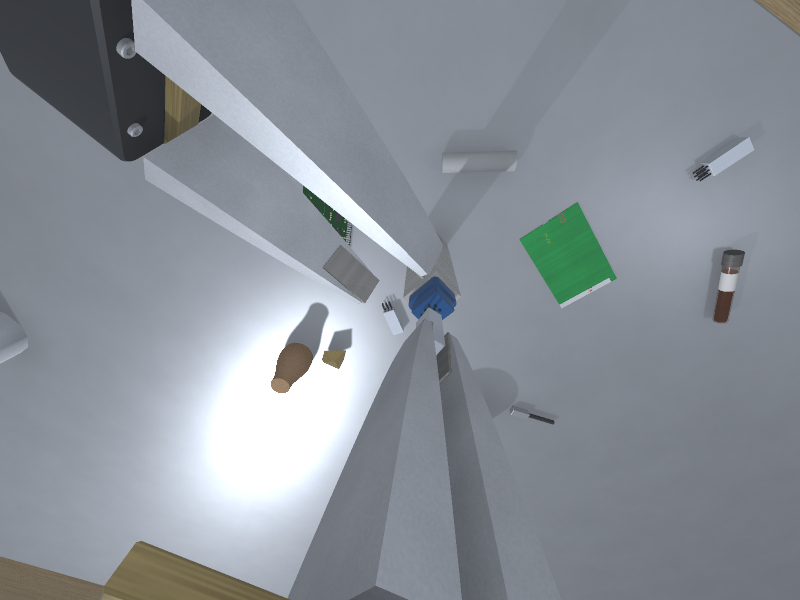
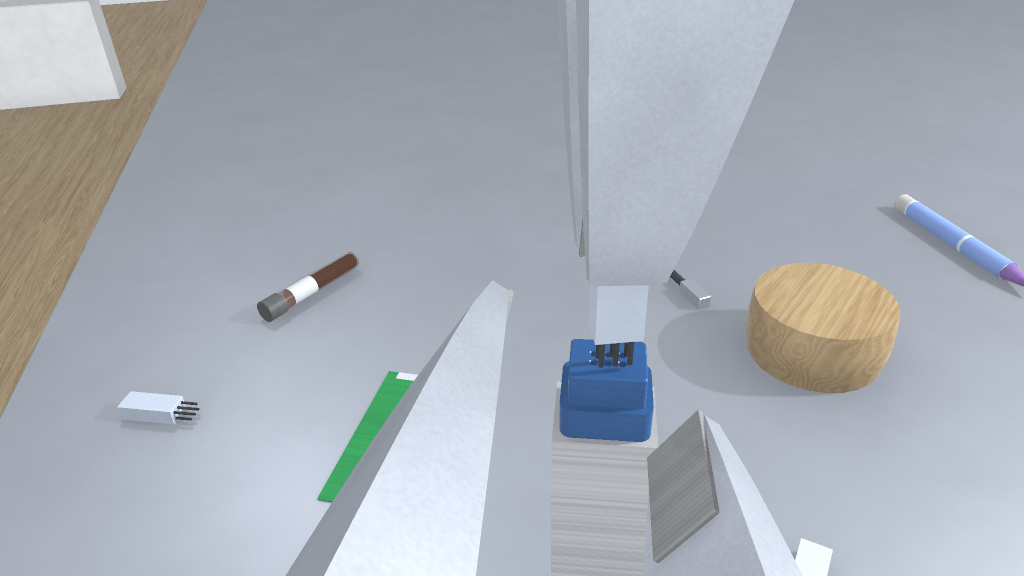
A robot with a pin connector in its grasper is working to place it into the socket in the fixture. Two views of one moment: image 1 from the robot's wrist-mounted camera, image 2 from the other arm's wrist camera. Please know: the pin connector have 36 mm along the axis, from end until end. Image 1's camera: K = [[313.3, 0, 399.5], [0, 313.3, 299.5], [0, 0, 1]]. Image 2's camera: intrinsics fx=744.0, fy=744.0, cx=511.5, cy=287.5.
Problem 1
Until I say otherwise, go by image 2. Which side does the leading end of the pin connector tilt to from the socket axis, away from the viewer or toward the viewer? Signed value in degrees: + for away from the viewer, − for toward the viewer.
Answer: -0.7

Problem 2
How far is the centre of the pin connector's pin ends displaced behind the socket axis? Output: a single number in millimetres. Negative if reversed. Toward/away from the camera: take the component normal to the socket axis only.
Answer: -2.5

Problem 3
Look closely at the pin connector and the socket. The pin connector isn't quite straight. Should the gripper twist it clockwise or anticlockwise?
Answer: clockwise

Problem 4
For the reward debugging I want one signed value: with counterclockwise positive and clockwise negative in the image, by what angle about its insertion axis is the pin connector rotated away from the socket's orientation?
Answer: 12.7°

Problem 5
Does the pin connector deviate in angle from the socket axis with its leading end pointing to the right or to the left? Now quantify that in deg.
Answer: 0.0°
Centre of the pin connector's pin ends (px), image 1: (428, 311)
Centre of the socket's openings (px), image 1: (432, 311)
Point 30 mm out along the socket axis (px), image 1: (435, 342)
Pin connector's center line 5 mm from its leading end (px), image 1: (428, 315)
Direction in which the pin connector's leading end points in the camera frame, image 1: [0.05, -0.45, 0.89]
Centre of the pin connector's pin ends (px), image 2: (613, 360)
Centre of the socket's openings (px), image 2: (608, 358)
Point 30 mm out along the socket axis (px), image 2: (614, 254)
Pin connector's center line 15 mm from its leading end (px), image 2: (617, 309)
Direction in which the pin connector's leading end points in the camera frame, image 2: [0.02, 0.84, 0.54]
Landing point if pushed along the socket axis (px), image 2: (613, 365)
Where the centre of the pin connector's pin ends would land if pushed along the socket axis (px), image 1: (428, 310)

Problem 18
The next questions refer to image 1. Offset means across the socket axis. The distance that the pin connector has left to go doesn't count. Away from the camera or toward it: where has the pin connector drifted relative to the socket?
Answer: Toward it

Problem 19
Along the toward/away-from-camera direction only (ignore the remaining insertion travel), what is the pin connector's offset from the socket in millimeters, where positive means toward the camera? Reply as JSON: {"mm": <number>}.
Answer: {"mm": 1.2}
